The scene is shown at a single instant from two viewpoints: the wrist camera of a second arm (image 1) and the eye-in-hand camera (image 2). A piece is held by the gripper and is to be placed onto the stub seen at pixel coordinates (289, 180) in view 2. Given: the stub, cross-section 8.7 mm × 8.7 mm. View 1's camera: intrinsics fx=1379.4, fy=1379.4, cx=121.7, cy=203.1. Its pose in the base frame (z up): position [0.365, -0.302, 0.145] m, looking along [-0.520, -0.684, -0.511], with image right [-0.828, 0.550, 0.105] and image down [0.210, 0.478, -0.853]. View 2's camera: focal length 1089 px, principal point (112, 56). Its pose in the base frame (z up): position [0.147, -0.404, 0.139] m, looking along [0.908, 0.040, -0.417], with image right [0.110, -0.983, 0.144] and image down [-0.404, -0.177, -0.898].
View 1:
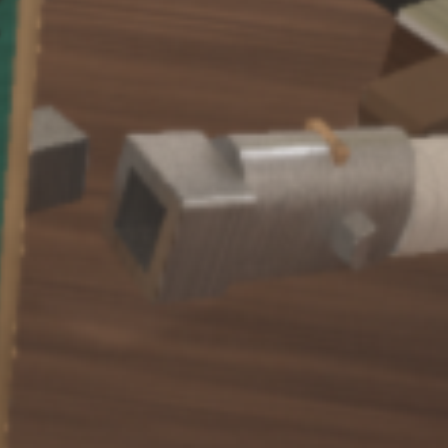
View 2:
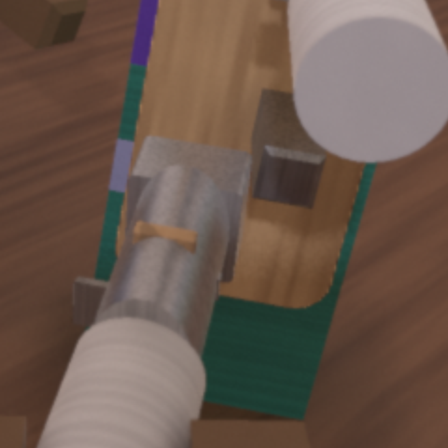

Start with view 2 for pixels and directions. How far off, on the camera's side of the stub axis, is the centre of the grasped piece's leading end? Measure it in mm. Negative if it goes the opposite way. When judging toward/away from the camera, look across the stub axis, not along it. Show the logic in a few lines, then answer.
View 2: leading end at (194, 187), stub at (289, 180)
View 1: leading end at (138, 219), stub at (71, 152)
Let g be the gap along the axis, d the offset away from view 2's camera, and s the offset to the right in view 2
s ≈ -13.2 mm
In view 2 it looks 0.1 mm out along the axis: 0.51 g + 0.86 d + 0.07 s = 0.1
In view 1 it looks 6.0 mm out along the axis: 0.87 g - 0.35 d - 0.35 s = 6.0
Solving: g = 1.7 mm, d = 0.2 mm
=> -0.2
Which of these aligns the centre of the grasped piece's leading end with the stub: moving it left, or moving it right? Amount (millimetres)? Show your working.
Leading end at (194, 187), stub at (289, 180)
Gap along the axis ≈ 1.6 mm
Pushed straight on, it lands at (194, 181)
Its miss has a component of 94.4 px left
Scale that way ≈ 7.14 px/mm
Offset = 94.4 / 7.14 = 13.2 mm
=> right, 13.2 mm
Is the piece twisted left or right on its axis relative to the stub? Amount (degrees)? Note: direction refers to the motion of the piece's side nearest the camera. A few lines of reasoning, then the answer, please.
Across its leading end, its midline runs from (141, 177) to (247, 196)
Matched to the stub, that would run from (142, 173) to (246, 200)
So it's rolled about 5° left
=> left, 5°
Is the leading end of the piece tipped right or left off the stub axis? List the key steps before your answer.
Leading end at (194, 187)
30 mm back along its center line: (150, 333)
If it were straight, that would be at (183, 320)
The difference has a component of 33.8 px left
At about 8.6 px/mm, that's 33.8 / 8.6 = 3.9 mm
Its back end leans asin(3.9 / 30) = 7° that way, so its leading end points right
=> right
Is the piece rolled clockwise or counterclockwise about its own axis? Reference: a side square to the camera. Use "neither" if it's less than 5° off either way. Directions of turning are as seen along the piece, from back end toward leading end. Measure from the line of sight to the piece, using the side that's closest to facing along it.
counterclockwise
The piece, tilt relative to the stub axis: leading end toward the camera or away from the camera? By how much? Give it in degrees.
toward, 4°
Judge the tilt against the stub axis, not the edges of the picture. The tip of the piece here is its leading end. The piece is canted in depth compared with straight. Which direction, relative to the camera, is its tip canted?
Toward the camera
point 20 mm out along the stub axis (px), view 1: (201, 122)
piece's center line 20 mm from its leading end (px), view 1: (277, 207)
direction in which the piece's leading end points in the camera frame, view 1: [-0.87, 0.07, -0.49]
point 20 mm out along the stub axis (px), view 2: (295, 262)
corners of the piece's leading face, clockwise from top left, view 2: (144, 133), (253, 151), (242, 239), (139, 220)
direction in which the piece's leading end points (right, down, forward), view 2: [0.24, -0.47, 0.85]
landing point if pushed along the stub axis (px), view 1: (127, 222)
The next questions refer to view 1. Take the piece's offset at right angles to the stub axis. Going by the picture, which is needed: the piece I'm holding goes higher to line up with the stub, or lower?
higher
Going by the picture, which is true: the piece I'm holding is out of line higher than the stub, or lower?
lower
